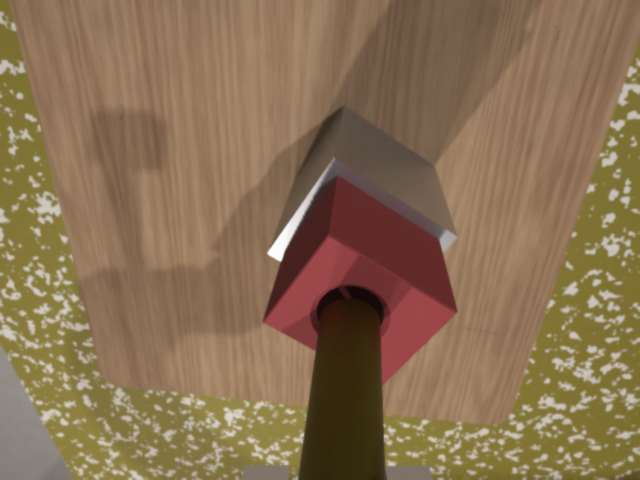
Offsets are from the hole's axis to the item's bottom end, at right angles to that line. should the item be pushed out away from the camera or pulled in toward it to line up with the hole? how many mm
pulled in toward the camera, 1.2 mm
